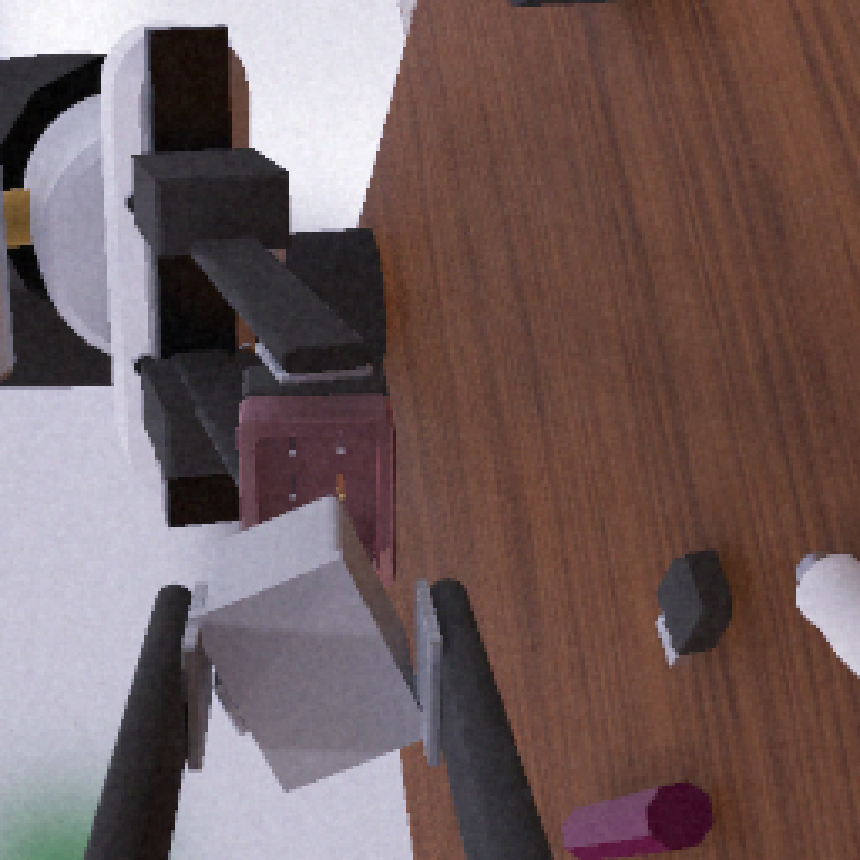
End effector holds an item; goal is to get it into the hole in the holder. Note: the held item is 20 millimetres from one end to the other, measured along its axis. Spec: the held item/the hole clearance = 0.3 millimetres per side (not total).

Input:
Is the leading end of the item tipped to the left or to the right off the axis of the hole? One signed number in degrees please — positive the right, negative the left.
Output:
0

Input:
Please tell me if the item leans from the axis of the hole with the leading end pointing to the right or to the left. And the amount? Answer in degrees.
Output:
0 degrees

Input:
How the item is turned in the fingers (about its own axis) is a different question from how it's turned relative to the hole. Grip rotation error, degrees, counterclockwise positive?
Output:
+24°

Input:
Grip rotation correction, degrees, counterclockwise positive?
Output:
-24°

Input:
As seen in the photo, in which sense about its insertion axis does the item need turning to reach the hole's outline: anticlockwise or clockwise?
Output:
clockwise

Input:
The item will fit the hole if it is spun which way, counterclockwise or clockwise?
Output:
clockwise

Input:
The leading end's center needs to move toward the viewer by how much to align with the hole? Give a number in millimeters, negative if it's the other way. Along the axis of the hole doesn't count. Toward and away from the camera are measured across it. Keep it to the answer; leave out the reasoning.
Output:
-2.7

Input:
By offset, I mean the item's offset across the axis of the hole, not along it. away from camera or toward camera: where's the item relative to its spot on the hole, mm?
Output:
toward camera, 2.7 mm

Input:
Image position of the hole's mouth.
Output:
(317, 508)

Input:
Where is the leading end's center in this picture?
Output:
(310, 593)

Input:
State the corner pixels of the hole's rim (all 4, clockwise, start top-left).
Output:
(253, 437), (379, 434), (379, 576), (258, 578)

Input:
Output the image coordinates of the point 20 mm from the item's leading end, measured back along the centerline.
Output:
(312, 679)

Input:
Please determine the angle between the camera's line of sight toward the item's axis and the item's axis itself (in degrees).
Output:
24 degrees

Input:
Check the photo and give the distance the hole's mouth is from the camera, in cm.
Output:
17.3 cm

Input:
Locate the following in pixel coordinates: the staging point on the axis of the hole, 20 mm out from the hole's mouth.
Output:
(320, 581)

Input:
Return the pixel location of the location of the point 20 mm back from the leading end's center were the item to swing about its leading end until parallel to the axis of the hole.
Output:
(312, 692)

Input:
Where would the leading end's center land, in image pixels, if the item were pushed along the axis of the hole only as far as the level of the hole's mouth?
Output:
(308, 489)

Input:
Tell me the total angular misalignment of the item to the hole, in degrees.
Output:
4 degrees
